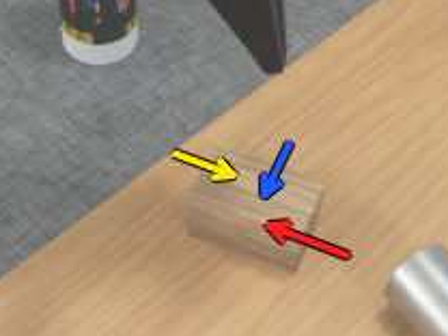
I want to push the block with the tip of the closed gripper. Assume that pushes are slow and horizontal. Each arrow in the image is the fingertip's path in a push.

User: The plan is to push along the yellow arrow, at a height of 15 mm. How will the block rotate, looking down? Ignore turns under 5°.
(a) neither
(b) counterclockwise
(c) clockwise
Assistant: c
